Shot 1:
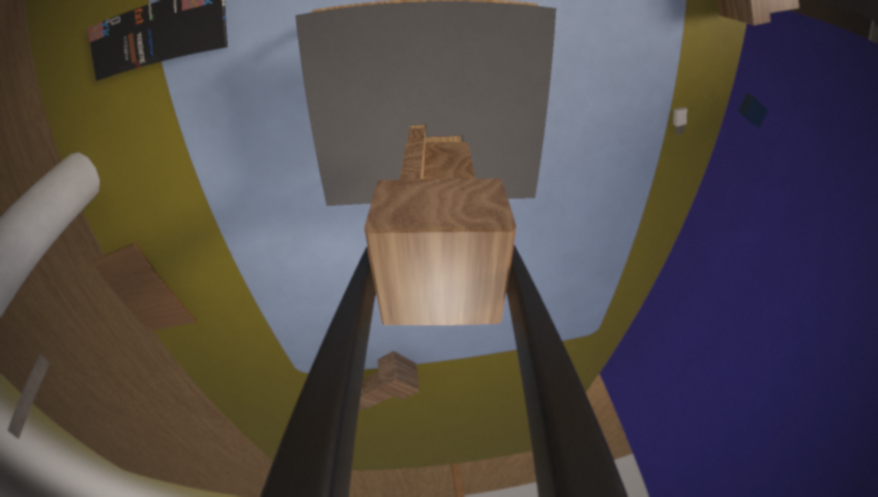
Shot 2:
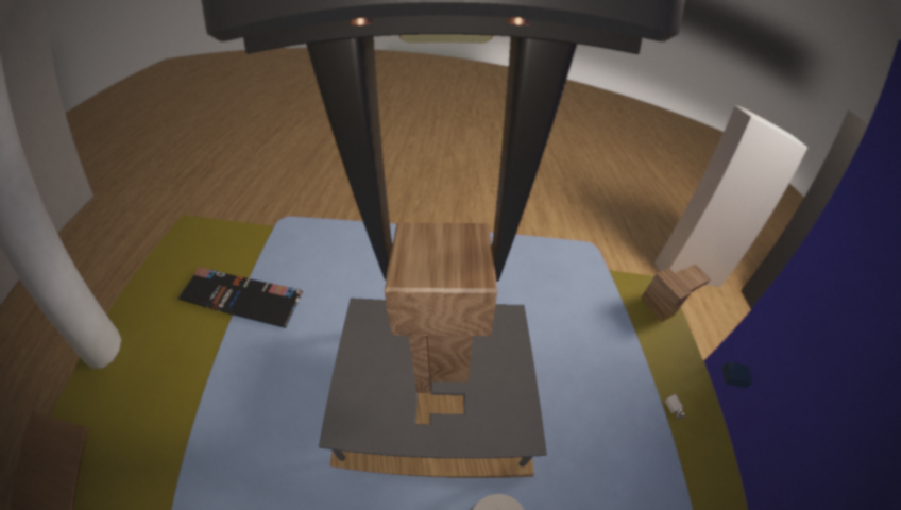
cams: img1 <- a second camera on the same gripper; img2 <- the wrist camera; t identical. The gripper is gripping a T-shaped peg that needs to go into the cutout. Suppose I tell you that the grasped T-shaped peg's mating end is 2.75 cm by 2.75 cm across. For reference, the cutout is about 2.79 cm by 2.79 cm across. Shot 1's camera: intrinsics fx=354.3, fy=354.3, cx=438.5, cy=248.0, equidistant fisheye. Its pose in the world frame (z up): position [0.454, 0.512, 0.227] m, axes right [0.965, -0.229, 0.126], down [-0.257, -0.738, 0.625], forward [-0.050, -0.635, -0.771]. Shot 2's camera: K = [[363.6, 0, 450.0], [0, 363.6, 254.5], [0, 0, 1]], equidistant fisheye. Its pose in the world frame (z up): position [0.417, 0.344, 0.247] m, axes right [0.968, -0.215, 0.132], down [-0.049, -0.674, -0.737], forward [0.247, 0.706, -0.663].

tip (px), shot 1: (439, 154)
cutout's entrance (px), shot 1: (436, 148)
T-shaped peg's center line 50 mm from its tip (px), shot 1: (440, 209)
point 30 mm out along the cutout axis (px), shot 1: (439, 172)
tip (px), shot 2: (442, 371)
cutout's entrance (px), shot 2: (440, 403)
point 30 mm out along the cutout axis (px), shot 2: (442, 379)
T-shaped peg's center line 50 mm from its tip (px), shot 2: (442, 316)
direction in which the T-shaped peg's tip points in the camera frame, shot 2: [-0.01, 0.74, 0.67]
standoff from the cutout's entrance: 26 mm
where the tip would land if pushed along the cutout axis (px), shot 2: (441, 391)
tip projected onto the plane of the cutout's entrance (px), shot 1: (437, 135)
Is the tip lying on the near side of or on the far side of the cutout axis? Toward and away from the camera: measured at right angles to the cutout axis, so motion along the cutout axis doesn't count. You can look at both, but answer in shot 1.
near side
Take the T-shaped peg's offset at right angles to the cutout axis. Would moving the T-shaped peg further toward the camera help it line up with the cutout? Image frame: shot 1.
No
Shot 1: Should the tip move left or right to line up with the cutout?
left
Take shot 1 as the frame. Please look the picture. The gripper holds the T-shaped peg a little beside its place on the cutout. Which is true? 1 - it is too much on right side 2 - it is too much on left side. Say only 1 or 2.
1
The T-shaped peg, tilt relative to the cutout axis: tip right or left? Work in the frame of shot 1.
right
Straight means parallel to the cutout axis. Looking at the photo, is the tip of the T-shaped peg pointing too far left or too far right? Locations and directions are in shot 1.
It's pointing too far right.
